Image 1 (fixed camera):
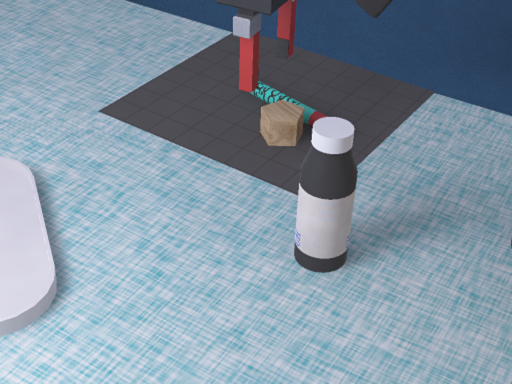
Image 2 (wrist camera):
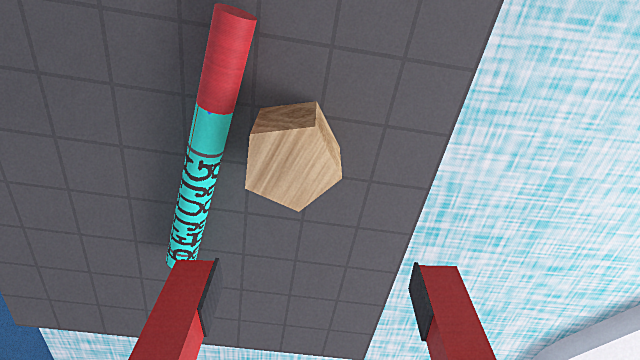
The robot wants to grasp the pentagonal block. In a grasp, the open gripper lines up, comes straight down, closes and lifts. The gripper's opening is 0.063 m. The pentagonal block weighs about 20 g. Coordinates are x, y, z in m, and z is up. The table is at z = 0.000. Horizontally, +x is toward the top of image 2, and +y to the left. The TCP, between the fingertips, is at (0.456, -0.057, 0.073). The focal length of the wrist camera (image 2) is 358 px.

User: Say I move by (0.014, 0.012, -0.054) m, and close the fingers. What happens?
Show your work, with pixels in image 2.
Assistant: Open fingertips: (220, 156) and (363, 159)
Their height above the table: 0.020 m
Way in: clear.
The fingers overlap it by 0.009 m from their tips.
Width at the pads: 0.040 m
Once gripped, the pads press on it about 5° from head-on.
Weight: about 20 g
Center of mass: (292, 153), 0.001 m horizontally from the middle of where it's gripped
The pads can hold that.
Answer: It's held firmly, and lifts cleanly.

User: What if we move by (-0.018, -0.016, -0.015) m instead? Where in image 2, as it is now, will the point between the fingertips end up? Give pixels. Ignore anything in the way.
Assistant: (358, 276)

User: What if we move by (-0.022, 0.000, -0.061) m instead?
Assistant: (318, 213)

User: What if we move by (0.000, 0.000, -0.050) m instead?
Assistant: (318, 189)

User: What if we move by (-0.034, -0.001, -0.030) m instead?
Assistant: (319, 277)

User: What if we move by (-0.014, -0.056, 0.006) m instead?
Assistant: (482, 316)

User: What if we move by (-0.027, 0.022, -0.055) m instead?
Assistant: (275, 229)

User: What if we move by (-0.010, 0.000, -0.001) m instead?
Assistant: (316, 290)

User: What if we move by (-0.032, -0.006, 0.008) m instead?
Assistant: (332, 353)
